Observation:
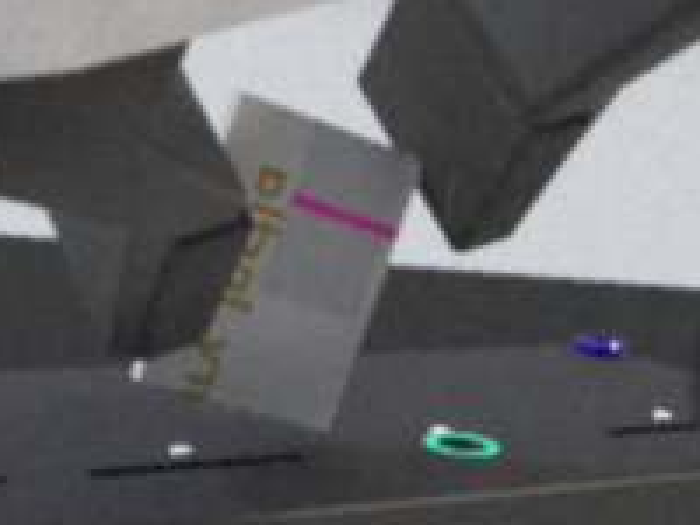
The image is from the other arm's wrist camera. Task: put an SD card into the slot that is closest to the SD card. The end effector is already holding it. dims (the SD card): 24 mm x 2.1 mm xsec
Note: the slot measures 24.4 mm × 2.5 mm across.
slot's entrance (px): (198, 464)
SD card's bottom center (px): (231, 406)
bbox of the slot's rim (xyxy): [84, 453, 306, 477]
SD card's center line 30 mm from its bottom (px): (326, 142)
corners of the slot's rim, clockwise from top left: (84, 469), (294, 453), (306, 460), (94, 477)
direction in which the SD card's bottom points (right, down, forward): [-0.34, 0.94, 0.01]
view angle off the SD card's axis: 82°
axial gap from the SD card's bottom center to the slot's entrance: 5 mm
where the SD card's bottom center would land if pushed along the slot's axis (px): (227, 448)
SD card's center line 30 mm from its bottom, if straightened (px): (254, 128)
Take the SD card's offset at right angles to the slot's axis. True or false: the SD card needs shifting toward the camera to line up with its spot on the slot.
True
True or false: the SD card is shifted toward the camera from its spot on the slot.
False
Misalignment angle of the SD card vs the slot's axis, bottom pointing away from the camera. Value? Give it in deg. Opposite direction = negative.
-7
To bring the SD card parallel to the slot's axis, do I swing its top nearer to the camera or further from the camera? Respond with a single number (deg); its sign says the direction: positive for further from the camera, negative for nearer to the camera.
-7
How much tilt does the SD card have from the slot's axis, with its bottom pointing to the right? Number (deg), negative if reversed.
-15
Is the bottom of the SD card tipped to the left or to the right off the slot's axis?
left
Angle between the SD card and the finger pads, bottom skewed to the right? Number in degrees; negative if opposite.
-33
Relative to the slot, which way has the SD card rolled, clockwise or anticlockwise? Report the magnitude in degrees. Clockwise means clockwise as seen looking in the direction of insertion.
clockwise, 2°
